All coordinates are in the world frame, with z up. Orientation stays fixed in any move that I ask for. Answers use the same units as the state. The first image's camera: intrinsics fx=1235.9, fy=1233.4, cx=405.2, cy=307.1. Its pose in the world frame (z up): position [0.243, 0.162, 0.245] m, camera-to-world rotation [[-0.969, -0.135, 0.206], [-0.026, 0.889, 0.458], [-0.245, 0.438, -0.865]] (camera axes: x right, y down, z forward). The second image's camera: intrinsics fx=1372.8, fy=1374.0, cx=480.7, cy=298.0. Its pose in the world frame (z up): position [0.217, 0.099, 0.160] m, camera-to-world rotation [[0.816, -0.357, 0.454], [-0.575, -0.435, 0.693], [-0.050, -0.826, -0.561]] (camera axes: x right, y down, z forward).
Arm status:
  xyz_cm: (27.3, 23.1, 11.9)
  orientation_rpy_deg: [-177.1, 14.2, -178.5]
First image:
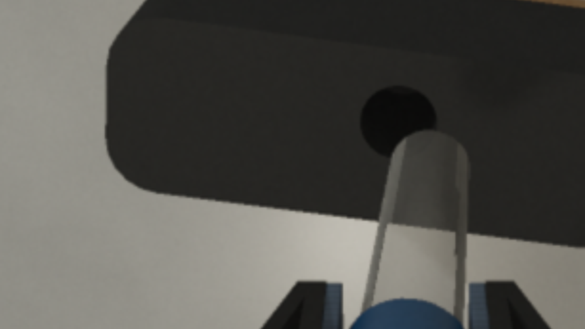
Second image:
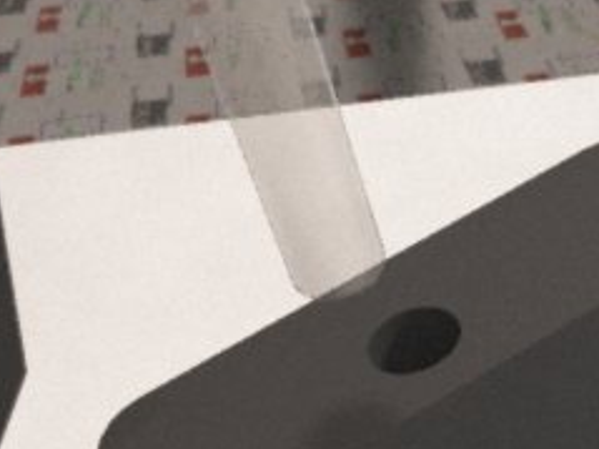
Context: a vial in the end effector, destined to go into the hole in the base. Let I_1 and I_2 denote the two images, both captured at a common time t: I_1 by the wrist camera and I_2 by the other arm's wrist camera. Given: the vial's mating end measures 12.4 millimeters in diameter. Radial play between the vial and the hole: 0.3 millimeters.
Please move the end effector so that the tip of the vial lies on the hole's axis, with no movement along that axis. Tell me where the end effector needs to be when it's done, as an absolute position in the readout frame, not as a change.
(27.8, 23.0, 12.0)
